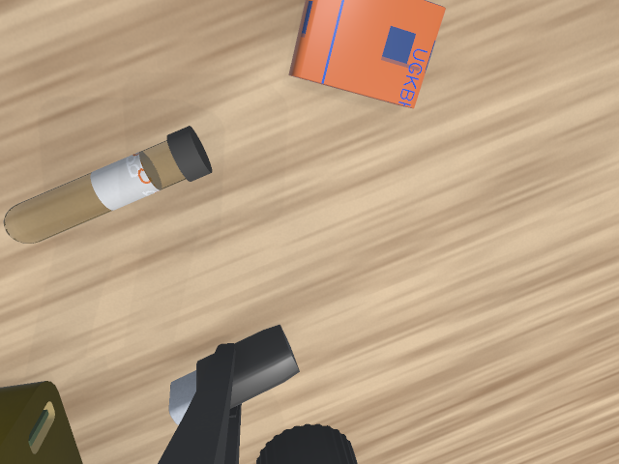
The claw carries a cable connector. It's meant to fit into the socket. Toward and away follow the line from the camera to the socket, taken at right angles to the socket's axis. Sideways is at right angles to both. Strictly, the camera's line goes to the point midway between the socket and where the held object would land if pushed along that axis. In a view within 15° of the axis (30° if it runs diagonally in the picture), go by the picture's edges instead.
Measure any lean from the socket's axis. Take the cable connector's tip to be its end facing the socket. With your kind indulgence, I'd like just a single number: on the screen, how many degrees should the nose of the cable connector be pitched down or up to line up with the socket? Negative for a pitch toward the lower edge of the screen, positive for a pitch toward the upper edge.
+17°

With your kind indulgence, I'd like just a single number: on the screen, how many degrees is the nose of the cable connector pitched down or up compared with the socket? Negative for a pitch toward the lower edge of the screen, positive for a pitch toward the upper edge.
-17°

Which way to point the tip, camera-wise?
Toward the camera.

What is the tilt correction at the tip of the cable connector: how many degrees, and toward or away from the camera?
7° toward the camera

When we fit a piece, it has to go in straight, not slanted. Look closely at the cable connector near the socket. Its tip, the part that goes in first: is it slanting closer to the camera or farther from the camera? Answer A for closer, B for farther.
B

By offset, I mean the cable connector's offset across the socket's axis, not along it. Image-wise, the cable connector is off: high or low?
High
